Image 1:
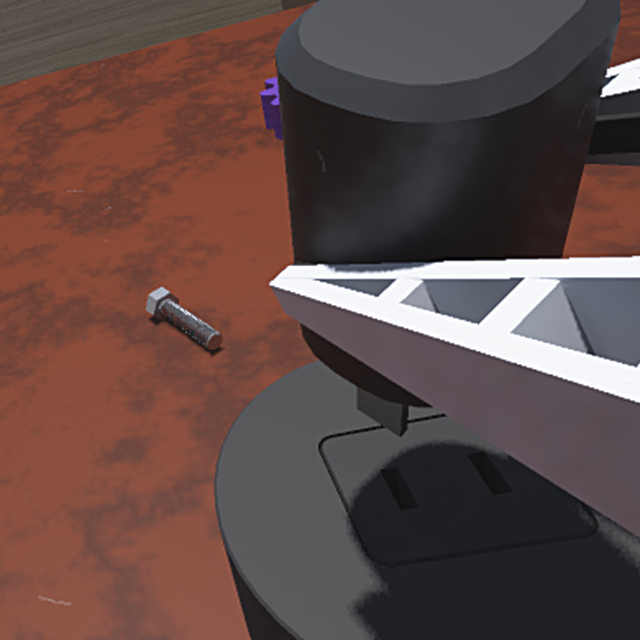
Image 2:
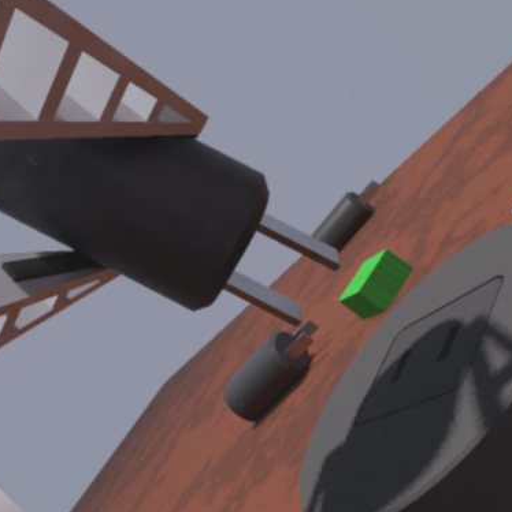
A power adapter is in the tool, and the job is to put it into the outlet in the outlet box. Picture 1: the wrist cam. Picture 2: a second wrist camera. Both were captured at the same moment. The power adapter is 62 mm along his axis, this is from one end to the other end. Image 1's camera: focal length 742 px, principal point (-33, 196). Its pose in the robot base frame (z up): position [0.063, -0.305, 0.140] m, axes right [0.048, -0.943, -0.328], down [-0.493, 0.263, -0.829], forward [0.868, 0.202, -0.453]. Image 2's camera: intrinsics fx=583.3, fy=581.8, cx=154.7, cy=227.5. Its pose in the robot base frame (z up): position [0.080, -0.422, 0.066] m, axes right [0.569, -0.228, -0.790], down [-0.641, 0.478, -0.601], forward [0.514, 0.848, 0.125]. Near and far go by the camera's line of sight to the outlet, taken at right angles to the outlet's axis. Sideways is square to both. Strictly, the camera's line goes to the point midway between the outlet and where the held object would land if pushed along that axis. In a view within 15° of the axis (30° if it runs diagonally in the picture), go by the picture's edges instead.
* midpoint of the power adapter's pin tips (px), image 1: (410, 391)
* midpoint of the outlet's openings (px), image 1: (443, 480)
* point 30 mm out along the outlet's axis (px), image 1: (434, 332)
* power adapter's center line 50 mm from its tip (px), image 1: (428, 114)
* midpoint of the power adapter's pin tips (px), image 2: (318, 289)
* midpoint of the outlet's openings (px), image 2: (423, 354)
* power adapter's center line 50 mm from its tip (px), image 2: (69, 161)
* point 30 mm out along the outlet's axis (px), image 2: (278, 246)
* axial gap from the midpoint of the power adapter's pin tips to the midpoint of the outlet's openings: 19.6 mm
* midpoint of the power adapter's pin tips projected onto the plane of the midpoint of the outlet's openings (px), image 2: (412, 358)
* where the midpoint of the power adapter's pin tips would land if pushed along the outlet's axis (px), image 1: (417, 482)

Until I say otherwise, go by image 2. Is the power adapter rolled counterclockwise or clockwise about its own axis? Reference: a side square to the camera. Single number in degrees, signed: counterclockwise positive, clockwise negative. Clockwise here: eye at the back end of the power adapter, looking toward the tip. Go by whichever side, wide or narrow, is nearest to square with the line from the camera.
-22.5

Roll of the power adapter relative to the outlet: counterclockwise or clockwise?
counterclockwise

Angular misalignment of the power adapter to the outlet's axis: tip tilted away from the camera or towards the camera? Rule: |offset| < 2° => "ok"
away

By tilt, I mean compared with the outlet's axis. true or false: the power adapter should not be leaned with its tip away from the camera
true

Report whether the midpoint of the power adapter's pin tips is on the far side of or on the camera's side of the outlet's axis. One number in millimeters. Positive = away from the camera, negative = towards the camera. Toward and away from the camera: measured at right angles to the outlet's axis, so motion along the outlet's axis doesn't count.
+3.0

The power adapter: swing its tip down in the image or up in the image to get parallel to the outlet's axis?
down

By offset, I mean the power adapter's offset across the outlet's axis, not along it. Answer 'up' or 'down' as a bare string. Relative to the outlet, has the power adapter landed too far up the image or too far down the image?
down

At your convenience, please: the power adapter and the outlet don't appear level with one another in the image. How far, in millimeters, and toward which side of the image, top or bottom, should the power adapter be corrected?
Toward the top, 1.8 mm
